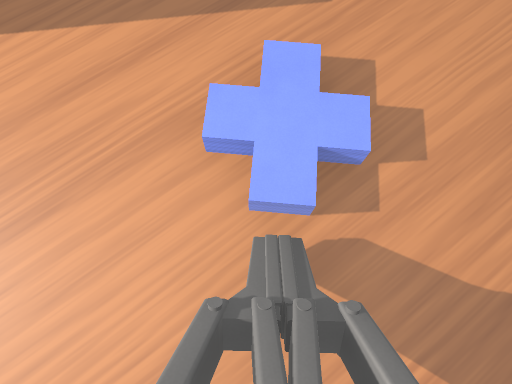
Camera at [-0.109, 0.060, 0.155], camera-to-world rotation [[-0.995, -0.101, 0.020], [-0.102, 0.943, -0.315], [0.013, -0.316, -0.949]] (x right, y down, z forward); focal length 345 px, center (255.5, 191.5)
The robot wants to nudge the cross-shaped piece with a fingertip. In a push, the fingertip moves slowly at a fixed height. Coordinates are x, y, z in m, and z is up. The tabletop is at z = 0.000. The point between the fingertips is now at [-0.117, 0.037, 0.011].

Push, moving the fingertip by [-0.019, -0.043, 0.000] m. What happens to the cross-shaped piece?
It slides, and turns counterclockwise by about 20° (seen from above).
